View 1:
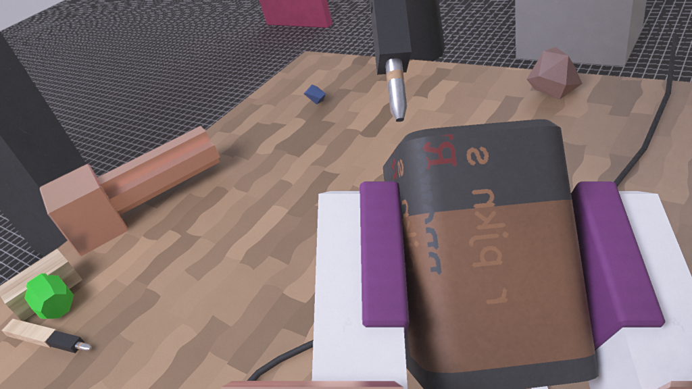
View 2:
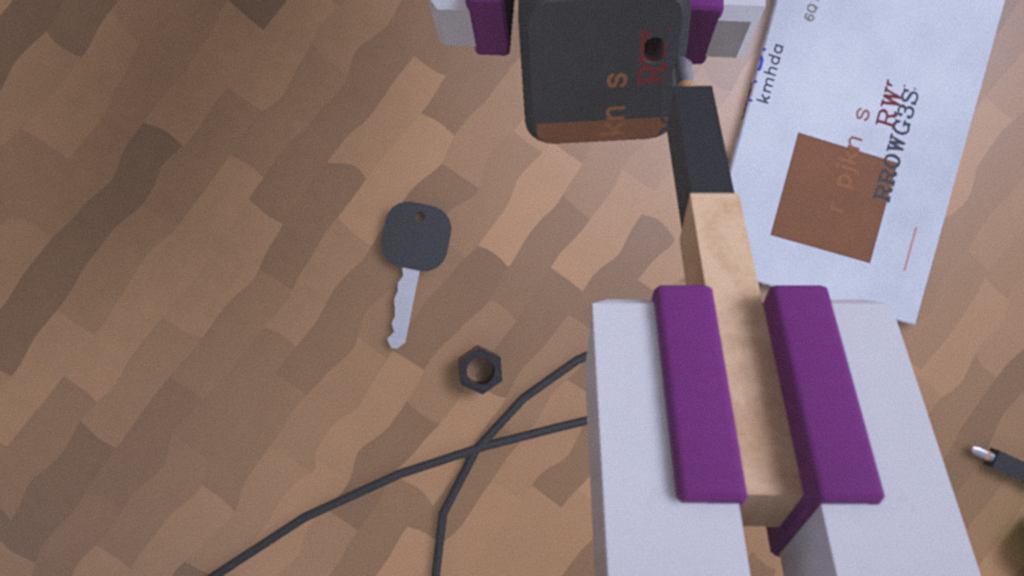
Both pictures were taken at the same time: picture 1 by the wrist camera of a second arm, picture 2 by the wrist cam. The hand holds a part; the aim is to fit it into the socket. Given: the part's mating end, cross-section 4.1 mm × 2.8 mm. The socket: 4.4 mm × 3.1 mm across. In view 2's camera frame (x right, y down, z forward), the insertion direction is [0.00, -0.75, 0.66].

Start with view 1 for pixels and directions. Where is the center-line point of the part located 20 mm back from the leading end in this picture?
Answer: [388, 17]

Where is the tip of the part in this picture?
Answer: [400, 119]

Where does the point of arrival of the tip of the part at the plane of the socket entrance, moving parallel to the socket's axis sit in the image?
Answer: [402, 142]

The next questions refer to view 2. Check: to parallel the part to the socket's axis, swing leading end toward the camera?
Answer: No

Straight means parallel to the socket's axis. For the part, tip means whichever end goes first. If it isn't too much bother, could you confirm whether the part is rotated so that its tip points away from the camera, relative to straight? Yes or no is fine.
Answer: No

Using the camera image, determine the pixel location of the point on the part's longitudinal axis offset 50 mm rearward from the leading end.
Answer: [727, 328]

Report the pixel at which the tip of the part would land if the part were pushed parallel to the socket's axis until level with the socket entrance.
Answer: [676, 47]

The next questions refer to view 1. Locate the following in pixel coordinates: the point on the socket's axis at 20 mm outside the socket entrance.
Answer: [410, 32]

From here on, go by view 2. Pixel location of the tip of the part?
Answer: [680, 61]

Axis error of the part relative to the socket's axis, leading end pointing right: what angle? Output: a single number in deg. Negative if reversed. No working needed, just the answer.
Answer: 3

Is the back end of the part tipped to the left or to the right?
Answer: left

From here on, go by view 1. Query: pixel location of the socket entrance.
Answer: [423, 141]

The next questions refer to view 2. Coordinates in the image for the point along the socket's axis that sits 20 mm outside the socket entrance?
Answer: [670, 126]

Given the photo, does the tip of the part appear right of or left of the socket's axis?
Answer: Right

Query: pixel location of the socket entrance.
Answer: [653, 50]

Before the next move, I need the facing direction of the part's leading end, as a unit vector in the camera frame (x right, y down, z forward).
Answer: [0.01, -0.81, 0.59]

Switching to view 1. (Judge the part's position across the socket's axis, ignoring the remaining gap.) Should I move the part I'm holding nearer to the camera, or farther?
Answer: I should move it farther.
